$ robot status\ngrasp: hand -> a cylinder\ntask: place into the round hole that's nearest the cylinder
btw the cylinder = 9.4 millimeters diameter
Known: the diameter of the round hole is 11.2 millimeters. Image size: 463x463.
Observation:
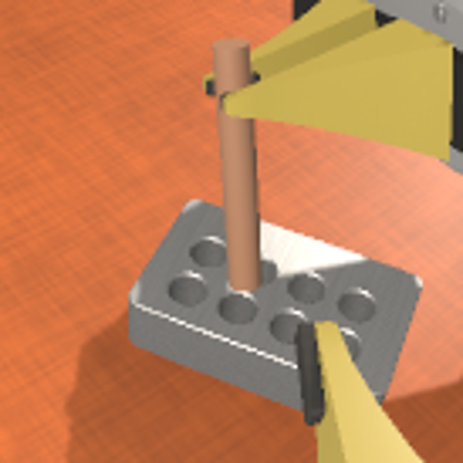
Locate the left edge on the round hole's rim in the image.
(219, 304)
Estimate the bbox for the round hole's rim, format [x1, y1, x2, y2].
[219, 292, 257, 322]
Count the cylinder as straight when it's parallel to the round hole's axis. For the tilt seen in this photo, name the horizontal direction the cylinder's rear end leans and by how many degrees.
Left, 10°
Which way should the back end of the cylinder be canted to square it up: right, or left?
It should be canted right.
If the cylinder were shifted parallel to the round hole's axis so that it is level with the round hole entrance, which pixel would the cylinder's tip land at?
(241, 306)
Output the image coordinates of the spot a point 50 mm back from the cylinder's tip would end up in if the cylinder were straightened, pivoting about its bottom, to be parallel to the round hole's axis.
(265, 150)
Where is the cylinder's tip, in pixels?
(245, 283)
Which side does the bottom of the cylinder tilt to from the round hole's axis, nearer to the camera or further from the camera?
nearer
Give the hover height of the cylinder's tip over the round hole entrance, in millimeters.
11 mm
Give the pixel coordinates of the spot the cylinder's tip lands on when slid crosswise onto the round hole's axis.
(241, 283)
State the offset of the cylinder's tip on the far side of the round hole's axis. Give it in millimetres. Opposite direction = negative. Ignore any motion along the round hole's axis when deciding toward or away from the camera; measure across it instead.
0
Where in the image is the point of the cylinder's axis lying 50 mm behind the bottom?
(235, 118)
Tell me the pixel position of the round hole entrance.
(238, 307)
